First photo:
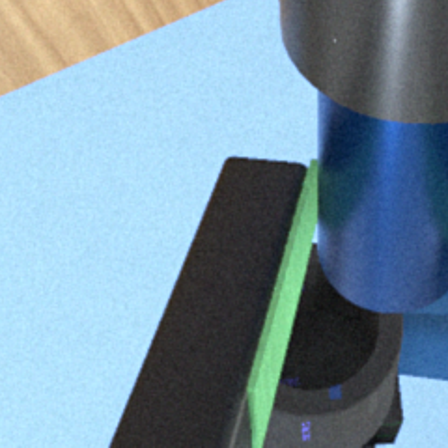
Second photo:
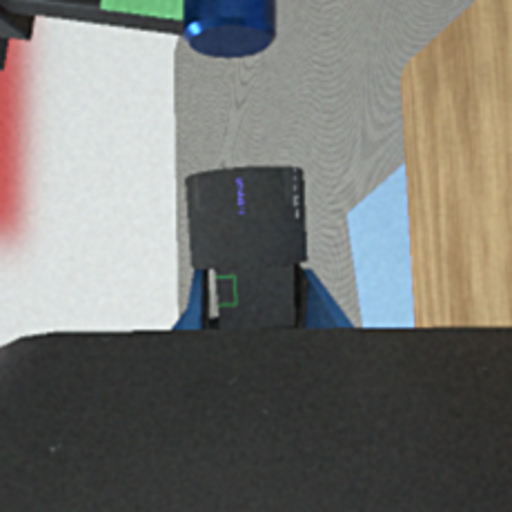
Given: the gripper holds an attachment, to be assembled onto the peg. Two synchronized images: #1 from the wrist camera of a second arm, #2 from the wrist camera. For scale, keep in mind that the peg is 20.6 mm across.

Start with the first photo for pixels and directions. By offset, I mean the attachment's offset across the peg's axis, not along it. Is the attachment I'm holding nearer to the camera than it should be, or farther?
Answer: It's farther than it should be.
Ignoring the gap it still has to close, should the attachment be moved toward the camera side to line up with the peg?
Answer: Yes
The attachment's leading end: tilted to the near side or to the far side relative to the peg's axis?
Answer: near side
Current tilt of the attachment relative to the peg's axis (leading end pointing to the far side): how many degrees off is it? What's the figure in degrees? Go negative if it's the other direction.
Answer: -3.1
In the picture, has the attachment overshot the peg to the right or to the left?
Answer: It has overshot to the left.
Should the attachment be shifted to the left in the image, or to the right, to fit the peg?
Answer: It should be shifted to the right.
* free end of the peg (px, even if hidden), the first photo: [390, 249]
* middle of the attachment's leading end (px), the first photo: [313, 323]
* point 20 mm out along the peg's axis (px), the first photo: [384, 318]
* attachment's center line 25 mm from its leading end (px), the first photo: [314, 382]
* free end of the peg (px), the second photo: [229, 43]
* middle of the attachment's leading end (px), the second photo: [243, 174]
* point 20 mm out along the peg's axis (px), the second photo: [230, 136]
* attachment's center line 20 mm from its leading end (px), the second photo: [248, 255]
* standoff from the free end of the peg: 27.0 mm
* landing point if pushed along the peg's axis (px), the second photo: [243, 61]
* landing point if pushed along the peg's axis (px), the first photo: [312, 231]
